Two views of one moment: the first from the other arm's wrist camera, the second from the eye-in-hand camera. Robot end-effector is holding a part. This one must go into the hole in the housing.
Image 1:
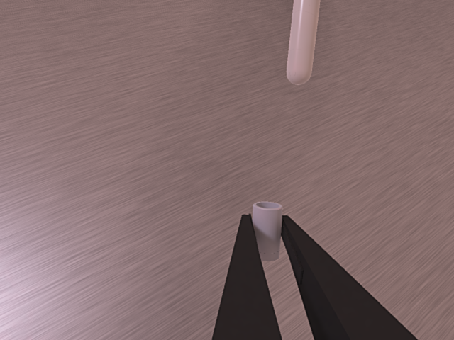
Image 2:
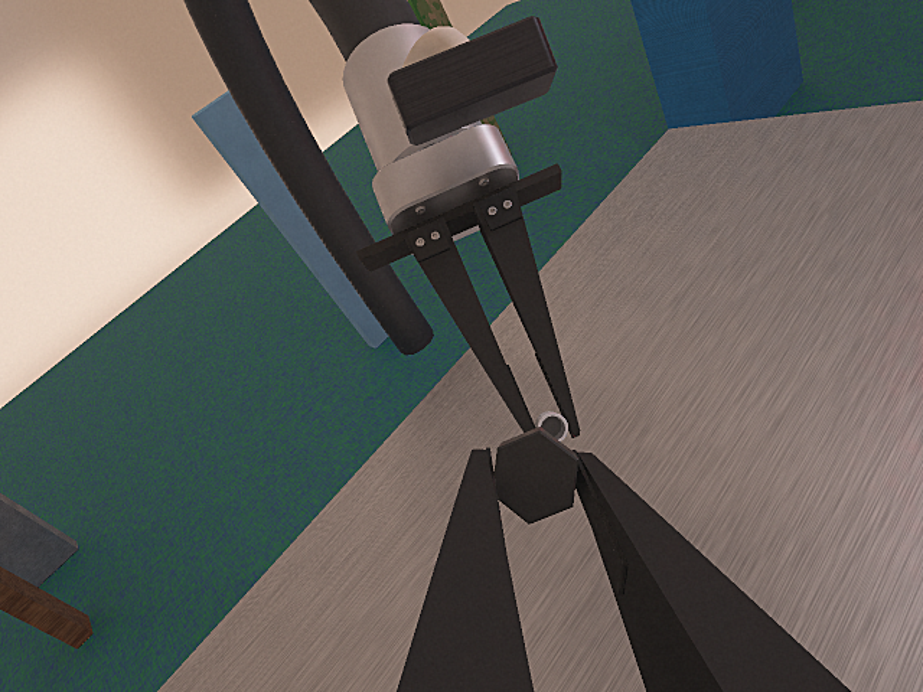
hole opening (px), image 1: (267, 205)
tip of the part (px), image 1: (297, 84)
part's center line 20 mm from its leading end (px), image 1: (302, 36)
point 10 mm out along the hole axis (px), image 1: (268, 184)
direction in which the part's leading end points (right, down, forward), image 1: [-0.07, 0.98, 0.17]
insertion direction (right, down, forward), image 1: [-0.03, 0.99, 0.15]
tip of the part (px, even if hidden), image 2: (536, 445)
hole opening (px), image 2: (553, 428)
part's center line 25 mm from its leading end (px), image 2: (536, 452)
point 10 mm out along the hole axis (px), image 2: (554, 429)
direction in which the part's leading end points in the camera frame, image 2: [0.13, 0.08, 0.99]
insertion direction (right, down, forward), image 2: [0.08, 0.08, 0.99]
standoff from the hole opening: 55.0 mm
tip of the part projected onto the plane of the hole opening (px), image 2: (531, 434)
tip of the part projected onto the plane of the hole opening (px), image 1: (289, 206)
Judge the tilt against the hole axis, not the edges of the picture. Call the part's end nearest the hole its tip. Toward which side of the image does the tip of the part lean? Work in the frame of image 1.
Left
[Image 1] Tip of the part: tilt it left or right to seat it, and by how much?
Right by 3°
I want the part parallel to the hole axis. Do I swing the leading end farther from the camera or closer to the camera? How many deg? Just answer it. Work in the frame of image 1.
1° closer
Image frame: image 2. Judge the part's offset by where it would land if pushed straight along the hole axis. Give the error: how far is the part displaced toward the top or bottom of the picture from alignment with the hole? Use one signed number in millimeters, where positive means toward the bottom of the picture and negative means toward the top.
+2.8 mm
